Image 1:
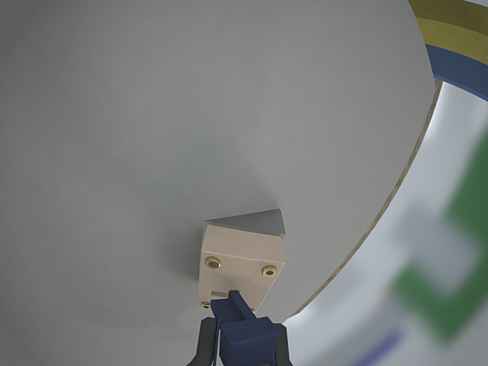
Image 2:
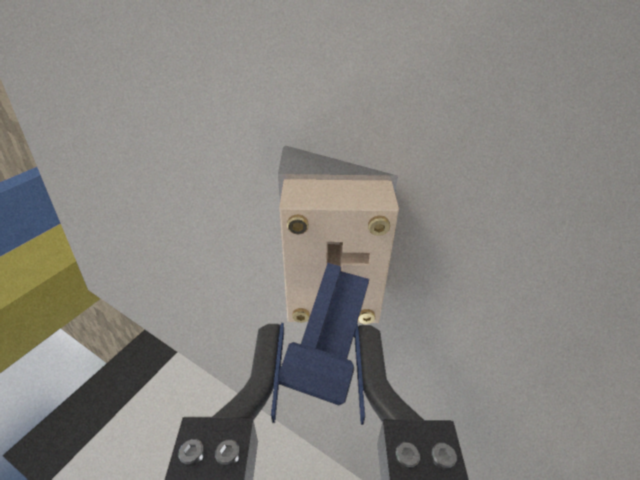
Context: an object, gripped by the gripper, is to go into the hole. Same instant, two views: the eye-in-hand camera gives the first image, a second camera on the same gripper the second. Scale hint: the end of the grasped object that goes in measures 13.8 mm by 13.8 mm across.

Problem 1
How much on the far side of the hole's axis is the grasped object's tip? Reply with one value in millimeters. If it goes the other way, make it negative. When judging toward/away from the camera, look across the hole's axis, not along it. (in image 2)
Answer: 2.2
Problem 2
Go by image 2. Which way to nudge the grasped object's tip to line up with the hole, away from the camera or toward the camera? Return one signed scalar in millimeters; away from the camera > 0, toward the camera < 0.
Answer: -2.2
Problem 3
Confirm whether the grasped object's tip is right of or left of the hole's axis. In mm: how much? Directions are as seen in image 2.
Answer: 0.2 mm left
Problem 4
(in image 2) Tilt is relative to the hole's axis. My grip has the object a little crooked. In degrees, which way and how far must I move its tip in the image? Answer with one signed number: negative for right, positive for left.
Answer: 20°
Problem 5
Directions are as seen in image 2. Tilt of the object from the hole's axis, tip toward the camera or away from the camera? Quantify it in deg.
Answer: 28° toward
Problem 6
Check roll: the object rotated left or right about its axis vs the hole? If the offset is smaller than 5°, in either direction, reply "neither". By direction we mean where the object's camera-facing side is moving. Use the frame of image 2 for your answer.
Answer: neither
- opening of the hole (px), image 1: (224, 295)
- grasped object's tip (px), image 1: (223, 302)
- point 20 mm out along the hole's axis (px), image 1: (220, 328)
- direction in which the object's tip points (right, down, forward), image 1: [-0.37, -0.05, 0.93]
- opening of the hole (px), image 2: (348, 258)
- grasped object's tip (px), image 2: (348, 275)
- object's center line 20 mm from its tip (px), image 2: (330, 334)
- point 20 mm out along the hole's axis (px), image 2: (351, 304)
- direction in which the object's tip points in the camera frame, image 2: [0.31, -0.89, 0.34]
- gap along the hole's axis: 5.5 mm
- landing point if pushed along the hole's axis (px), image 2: (348, 263)
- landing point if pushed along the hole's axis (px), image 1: (224, 293)
